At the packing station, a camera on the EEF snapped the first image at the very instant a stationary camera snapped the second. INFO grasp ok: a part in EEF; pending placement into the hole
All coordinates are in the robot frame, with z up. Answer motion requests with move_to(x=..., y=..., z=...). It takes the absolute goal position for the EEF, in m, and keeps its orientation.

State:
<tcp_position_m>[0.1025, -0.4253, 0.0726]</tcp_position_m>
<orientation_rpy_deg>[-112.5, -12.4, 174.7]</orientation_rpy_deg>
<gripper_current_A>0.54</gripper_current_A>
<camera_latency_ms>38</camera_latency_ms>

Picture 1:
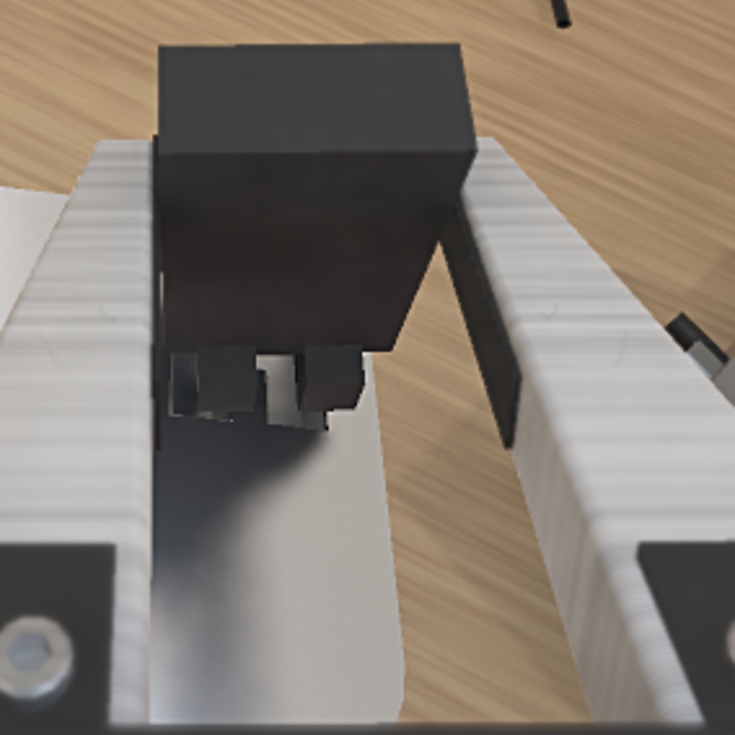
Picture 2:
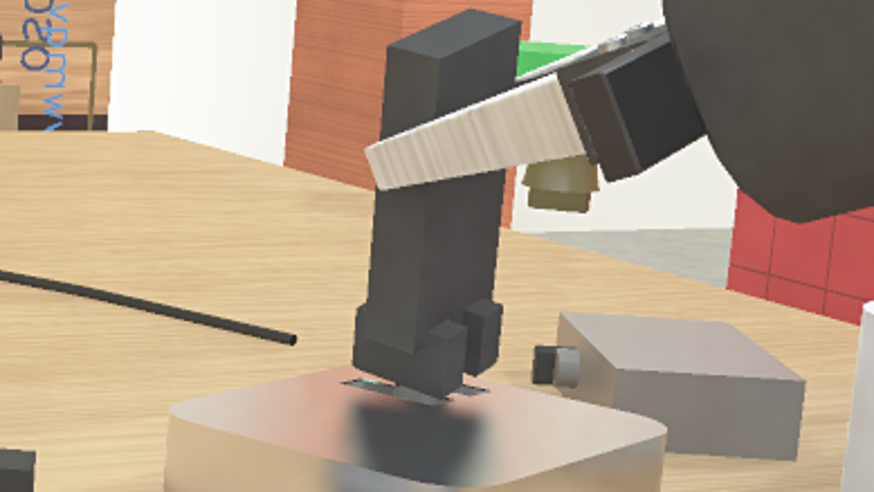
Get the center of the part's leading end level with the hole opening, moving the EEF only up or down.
move_to(x=0.1025, y=-0.4253, z=0.0691)
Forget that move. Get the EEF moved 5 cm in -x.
move_to(x=0.0525, y=-0.4253, z=0.0726)
